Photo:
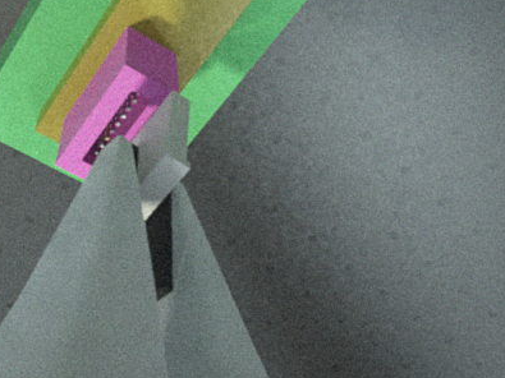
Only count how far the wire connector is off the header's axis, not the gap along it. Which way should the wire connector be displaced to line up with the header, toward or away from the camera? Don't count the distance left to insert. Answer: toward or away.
away
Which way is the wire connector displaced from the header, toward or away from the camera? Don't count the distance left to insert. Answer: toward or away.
toward
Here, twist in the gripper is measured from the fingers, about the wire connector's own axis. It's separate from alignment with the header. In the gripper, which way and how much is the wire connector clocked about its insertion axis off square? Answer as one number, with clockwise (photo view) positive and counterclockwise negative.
-11°
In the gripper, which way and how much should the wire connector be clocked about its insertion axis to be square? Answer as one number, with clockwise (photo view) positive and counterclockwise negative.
11°
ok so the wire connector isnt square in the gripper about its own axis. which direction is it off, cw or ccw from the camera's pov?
ccw
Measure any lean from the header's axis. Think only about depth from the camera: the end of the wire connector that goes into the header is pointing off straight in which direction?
Away from the camera
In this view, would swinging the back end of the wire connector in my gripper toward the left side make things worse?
Yes
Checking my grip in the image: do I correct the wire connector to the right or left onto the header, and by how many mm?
Left, 9 mm
